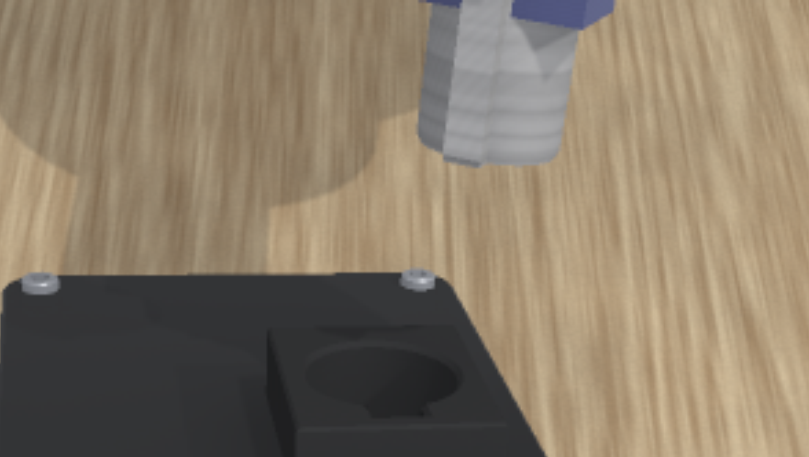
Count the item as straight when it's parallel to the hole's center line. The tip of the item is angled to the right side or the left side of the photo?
It is angled to the left side.

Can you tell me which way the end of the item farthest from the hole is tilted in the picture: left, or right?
Right

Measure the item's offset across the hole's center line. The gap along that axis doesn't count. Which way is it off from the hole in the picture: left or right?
Right

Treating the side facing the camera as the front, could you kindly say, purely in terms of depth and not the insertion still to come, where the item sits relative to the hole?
Behind it

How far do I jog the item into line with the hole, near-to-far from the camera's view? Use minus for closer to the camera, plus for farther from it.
-6 mm

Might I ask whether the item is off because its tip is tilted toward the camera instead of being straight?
Yes

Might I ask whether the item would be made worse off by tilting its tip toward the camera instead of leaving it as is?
Yes

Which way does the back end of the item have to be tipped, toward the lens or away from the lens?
Toward the lens
